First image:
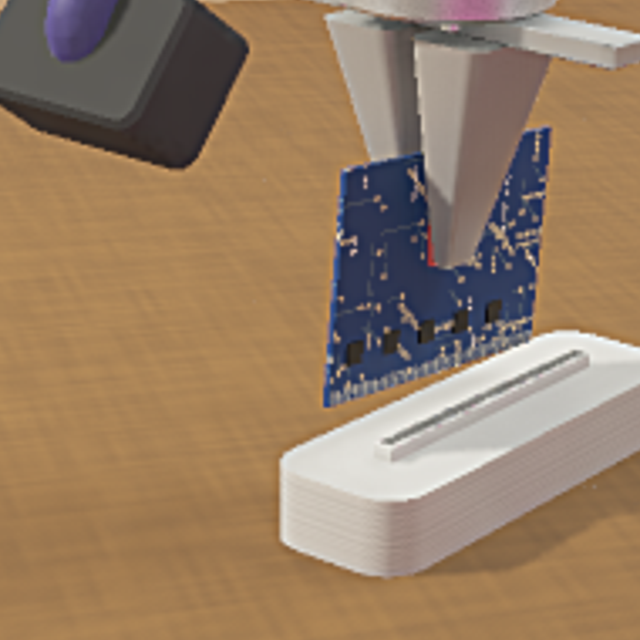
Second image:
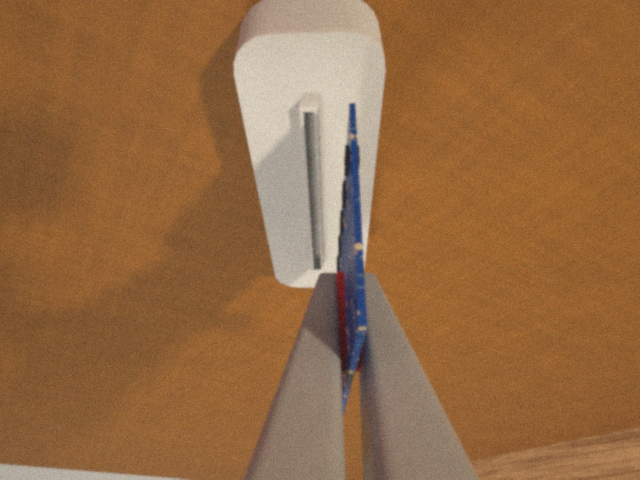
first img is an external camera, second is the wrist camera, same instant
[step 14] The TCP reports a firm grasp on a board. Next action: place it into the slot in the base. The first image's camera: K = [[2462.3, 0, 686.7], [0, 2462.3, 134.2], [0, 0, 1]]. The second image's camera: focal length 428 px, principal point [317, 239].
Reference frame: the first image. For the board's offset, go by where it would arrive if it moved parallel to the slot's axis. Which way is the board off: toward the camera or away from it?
Toward the camera, 2.0 mm.
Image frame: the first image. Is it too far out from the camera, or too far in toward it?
Too far in toward the camera, 2.0 mm.
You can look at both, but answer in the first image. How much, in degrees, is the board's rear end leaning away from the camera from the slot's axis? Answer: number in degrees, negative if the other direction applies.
2.6
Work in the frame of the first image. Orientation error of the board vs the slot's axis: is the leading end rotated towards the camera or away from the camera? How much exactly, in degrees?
Towards, 2.6°
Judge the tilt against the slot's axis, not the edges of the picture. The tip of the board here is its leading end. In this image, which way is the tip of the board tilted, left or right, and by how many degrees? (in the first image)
Left, 3.0 degrees
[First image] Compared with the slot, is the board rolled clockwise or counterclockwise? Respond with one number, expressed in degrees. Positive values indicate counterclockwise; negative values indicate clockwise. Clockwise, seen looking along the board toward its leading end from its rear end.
-1.8
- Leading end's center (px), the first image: [432, 373]
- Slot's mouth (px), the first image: [487, 395]
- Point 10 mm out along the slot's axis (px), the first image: [489, 359]
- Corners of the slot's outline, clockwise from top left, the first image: [381, 441], [573, 350], [582, 353], [392, 444]
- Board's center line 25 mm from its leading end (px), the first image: [440, 281]
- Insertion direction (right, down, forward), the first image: [-0.06, 0.96, 0.27]
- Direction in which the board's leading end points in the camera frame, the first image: [-0.11, 0.97, 0.22]
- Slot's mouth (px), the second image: [313, 207]
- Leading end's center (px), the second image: [343, 201]
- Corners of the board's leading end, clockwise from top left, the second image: [348, 108], [354, 108], [340, 259], [337, 259]
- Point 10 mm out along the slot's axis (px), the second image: [313, 228]
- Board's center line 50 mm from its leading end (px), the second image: [347, 343]
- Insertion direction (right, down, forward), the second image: [0.00, -0.80, 0.60]
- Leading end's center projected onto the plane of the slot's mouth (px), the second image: [343, 187]
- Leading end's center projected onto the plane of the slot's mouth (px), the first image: [431, 396]
